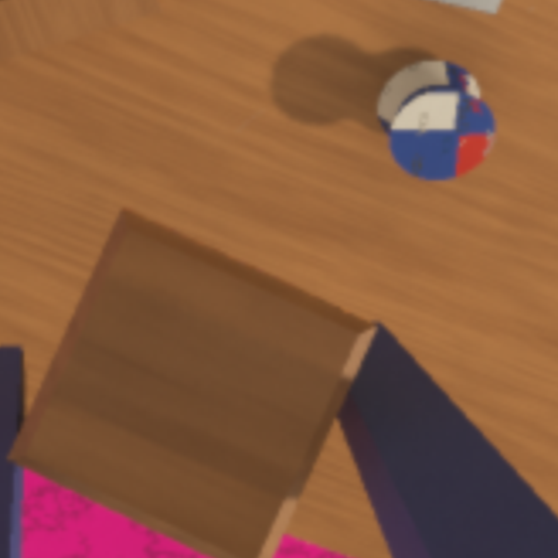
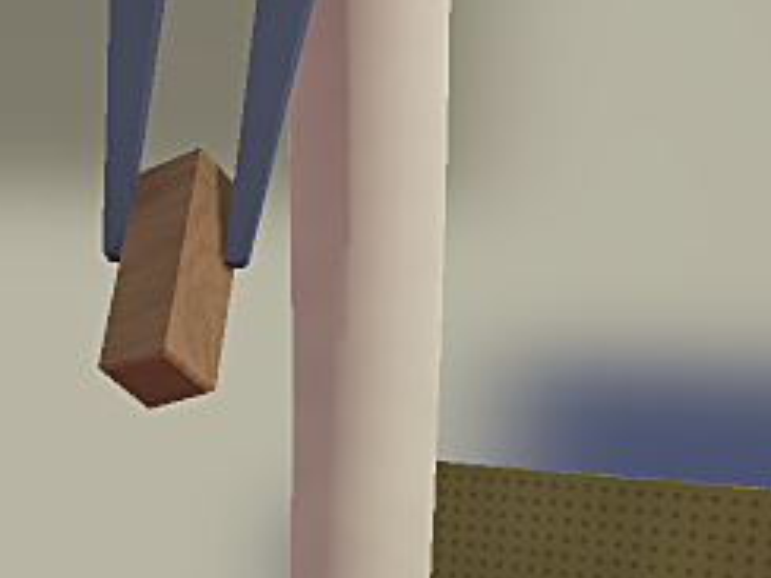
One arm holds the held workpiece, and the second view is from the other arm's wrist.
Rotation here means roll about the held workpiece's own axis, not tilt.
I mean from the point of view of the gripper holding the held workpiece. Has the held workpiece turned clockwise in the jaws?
yes

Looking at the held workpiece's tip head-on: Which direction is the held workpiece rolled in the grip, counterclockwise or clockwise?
counterclockwise

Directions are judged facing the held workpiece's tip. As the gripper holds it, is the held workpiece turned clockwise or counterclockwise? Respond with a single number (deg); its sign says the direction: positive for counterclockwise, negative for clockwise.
+29
